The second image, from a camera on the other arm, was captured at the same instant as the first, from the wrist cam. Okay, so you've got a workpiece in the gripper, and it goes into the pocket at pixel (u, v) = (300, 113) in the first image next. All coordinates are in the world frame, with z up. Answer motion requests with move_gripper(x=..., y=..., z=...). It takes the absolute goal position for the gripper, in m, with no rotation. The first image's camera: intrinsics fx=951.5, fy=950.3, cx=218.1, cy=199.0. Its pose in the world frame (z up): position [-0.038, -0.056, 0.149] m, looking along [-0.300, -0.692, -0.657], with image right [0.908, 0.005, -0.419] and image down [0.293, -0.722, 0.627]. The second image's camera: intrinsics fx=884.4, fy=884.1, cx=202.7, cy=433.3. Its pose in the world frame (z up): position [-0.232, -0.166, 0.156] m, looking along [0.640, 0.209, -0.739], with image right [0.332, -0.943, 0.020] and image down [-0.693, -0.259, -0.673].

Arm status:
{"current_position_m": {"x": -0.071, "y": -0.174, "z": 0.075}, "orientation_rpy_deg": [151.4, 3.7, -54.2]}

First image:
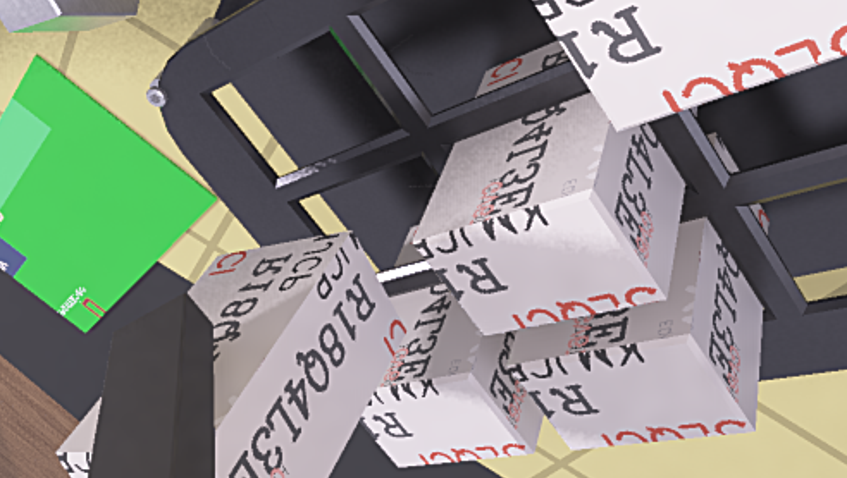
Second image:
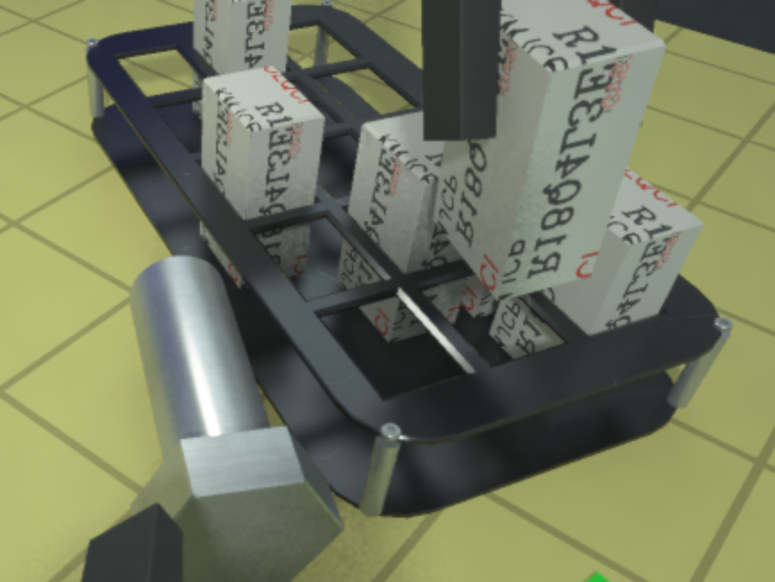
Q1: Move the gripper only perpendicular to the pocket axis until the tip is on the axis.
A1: move_gripper(x=-0.082, y=-0.156, z=0.075)
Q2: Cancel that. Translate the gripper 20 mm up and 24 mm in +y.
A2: move_gripper(x=-0.071, y=-0.150, z=0.095)
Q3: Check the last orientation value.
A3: [151.4, 3.7, -54.2]
